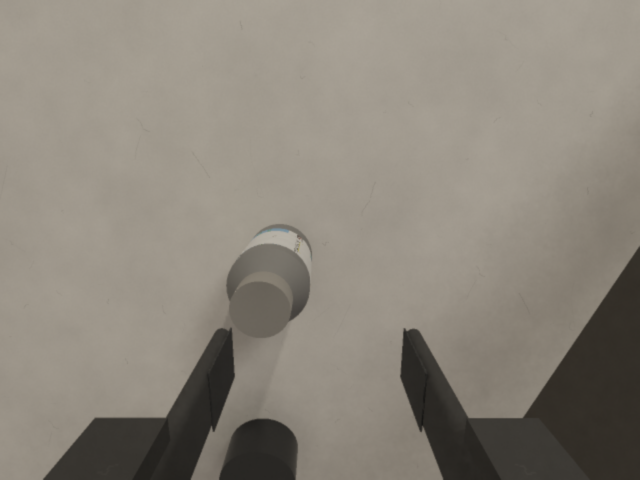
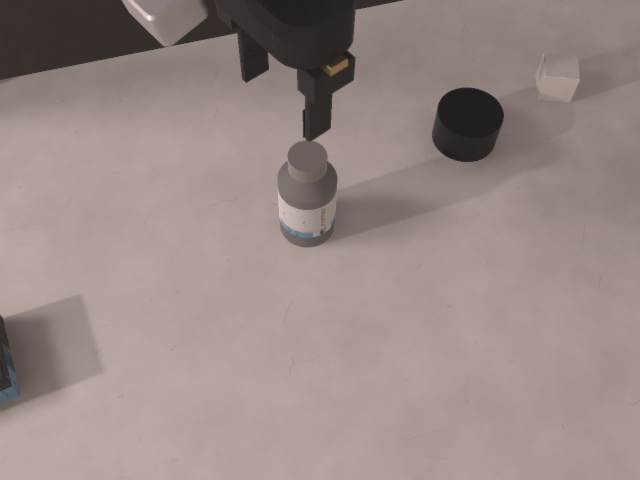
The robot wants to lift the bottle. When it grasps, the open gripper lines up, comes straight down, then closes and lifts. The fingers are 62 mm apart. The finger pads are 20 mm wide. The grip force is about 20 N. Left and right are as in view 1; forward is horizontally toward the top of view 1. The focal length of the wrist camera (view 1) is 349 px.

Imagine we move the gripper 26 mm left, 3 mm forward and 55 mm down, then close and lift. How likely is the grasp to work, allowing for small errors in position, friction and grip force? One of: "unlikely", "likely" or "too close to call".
likely
